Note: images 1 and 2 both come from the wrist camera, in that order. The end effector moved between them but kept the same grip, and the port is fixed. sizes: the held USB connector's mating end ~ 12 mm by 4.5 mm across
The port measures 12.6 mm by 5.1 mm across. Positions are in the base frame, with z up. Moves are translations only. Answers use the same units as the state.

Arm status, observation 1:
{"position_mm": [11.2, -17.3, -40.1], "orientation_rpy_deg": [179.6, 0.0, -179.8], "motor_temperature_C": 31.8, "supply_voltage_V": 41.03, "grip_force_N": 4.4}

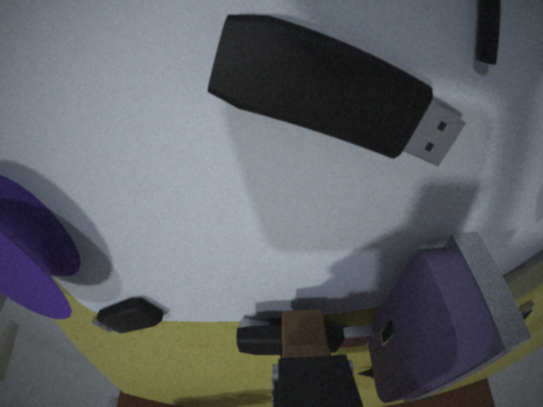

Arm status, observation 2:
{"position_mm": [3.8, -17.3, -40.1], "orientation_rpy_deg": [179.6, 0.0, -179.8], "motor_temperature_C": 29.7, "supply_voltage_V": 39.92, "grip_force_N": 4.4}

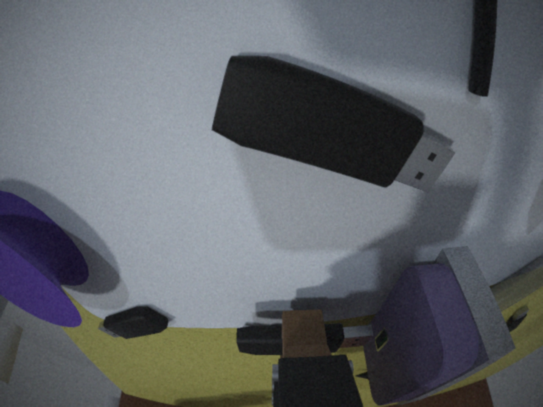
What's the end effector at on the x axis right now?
3.8 mm
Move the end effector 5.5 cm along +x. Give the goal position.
[58.8, -17.3, -40.1]
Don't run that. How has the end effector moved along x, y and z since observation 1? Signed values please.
[-7.4, 0.0, 0.0]
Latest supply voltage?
39.92 V
